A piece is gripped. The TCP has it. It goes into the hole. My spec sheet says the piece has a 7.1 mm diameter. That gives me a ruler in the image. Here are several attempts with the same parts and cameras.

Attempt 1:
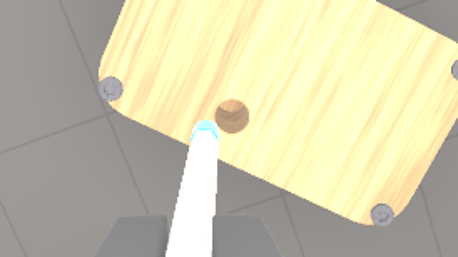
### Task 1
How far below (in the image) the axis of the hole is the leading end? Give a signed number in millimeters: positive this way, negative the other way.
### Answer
2.5
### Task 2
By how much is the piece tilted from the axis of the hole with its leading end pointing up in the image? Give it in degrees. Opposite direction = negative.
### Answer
0
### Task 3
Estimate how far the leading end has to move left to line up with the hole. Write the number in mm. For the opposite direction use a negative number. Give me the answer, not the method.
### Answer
-7.3
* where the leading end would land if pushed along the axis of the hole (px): [206, 125]
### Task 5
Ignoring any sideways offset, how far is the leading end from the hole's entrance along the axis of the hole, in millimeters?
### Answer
Hard to tell from nearly end-on: probably 1 to 22 mm. A look from the side would help.

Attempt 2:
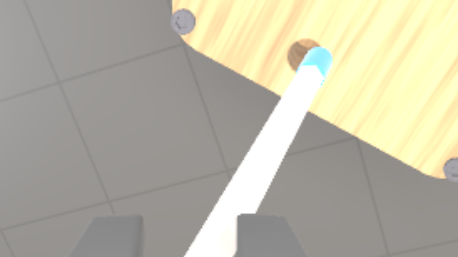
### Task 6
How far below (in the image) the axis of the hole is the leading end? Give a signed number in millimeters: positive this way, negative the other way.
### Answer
-2.1
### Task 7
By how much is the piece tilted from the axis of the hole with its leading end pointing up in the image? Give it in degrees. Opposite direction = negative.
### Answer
7
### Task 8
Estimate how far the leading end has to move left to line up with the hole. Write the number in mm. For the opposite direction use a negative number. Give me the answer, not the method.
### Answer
4.1
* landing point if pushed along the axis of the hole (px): [320, 50]
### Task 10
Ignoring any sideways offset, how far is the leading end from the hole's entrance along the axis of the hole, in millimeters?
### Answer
Hard to tell from nearly end-on: probably 4 to 24 mm. A look from the side would help.

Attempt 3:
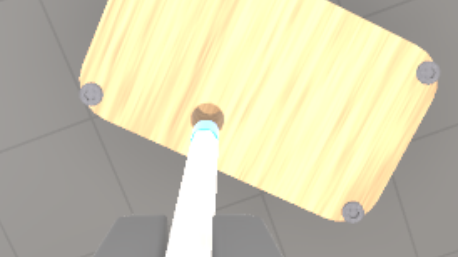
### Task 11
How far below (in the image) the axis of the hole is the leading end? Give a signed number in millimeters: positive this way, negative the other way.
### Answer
0.0
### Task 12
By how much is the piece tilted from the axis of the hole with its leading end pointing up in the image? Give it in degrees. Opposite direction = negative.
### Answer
0
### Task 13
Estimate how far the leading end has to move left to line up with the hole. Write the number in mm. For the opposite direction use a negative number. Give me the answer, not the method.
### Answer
0.0
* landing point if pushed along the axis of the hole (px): [207, 119]
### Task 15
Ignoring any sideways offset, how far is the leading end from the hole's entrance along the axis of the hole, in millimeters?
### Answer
Hard to tell from nearly end-on: probably 10 to 32 mm. A look from the side would help.

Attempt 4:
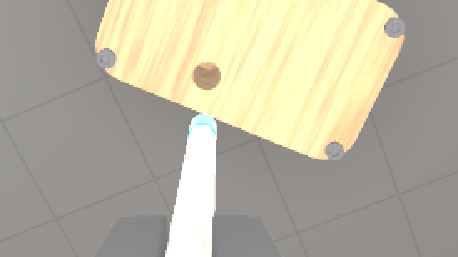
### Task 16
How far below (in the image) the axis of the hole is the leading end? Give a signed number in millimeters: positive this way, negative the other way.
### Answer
2.2
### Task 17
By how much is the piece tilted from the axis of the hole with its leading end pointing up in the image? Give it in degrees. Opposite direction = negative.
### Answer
-4
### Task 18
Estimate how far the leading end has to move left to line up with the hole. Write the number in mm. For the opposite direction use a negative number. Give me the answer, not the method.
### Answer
0.2
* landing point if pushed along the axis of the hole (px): [207, 82]
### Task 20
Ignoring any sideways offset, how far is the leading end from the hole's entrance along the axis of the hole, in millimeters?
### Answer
Hard to tell from nearly end-on: probably 48 to 73 mm. A look from the side would help.

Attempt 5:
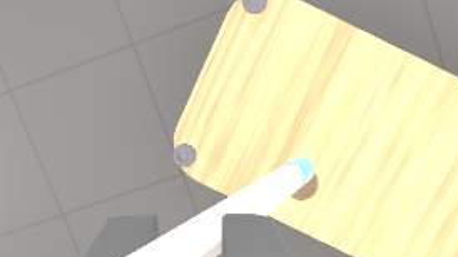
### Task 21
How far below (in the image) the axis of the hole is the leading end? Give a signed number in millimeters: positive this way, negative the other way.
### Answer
-6.4
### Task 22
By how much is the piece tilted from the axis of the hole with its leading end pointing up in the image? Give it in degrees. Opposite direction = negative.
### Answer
-4
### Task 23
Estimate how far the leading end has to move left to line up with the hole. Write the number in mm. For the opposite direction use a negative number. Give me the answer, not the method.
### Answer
0.1
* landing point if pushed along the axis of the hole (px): [302, 162]
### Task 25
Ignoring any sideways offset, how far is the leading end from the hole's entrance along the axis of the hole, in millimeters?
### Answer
Hard to tell from nearly end-on: probably 3 to 24 mm. A look from the side would help.

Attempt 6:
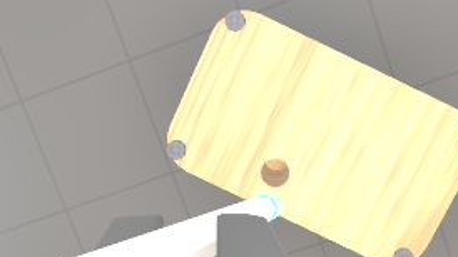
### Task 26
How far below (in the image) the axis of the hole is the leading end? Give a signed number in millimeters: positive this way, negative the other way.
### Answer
1.6
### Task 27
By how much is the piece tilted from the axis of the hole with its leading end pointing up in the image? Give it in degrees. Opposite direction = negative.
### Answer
-8
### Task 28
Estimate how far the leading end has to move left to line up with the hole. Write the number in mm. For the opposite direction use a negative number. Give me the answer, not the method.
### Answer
-0.7
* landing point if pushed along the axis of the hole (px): [273, 177]
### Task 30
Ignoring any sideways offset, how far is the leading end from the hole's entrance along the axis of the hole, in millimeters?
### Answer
Hard to tell from nearly end-on: probably 39 to 64 mm. A look from the side would help.
